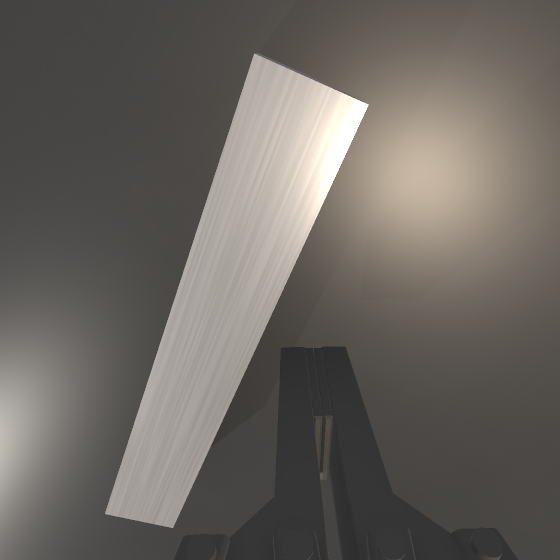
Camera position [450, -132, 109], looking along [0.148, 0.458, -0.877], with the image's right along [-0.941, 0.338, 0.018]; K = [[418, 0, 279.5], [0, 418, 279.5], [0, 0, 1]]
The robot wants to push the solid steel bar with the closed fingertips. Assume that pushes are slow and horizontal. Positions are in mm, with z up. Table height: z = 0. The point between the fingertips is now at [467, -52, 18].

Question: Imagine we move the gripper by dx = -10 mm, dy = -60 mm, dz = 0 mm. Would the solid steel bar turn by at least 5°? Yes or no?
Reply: Yes

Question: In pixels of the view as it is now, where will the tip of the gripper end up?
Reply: [270, 165]

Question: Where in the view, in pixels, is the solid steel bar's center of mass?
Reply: [207, 337]

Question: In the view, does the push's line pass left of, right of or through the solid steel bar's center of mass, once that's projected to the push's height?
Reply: Right of it
